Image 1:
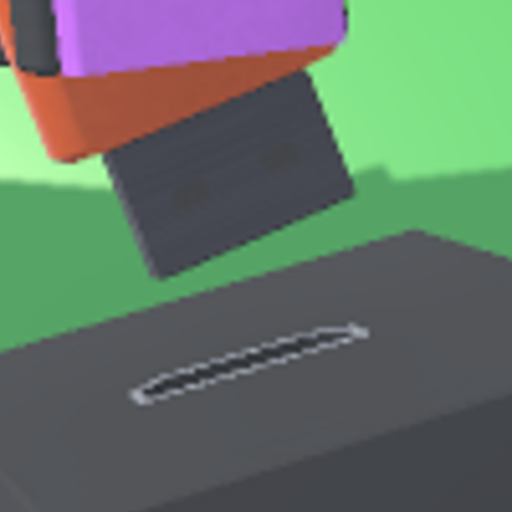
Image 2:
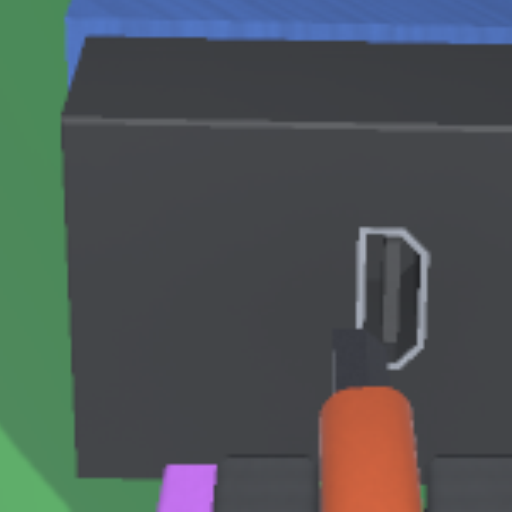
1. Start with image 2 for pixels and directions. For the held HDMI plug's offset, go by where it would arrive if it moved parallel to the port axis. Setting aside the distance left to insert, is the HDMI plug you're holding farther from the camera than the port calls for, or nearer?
Farther
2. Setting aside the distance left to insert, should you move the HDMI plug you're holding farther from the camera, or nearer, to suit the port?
Nearer
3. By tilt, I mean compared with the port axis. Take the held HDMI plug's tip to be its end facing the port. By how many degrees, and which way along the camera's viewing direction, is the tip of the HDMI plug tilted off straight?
7° away from the camera
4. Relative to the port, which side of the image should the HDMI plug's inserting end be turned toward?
Right
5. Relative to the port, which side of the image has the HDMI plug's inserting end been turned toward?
Left
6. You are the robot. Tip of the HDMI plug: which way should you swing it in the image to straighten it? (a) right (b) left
a
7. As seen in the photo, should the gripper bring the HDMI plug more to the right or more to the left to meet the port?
It should bring it more to the right.
